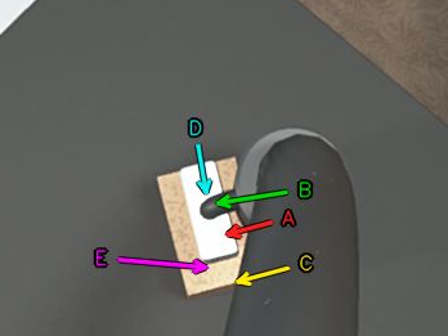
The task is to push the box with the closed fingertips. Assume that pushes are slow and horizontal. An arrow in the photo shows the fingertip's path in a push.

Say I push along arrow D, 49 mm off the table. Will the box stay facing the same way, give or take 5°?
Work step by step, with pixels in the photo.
The push goes from [198, 145] to [206, 191].
In the photo, it goes mostly down.
The center of mass is at [211, 232].
The push's line passes through the center of mass.
Pushing down, through the center of mass, slides it with almost no turn.
Answer: Yes.
